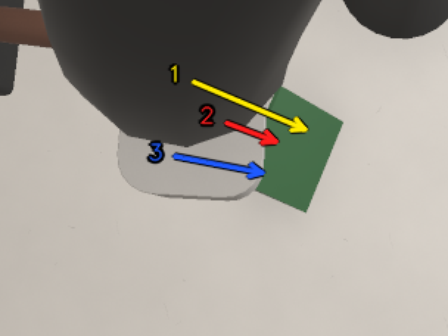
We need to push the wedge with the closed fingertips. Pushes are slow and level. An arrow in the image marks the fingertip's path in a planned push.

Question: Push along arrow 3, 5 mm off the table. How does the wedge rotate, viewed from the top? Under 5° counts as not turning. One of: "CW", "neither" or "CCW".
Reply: CCW

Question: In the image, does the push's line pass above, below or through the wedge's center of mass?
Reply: Below it

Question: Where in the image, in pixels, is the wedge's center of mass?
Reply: [282, 147]

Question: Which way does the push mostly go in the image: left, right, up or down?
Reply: right

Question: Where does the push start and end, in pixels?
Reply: From [175, 156] to [261, 172]
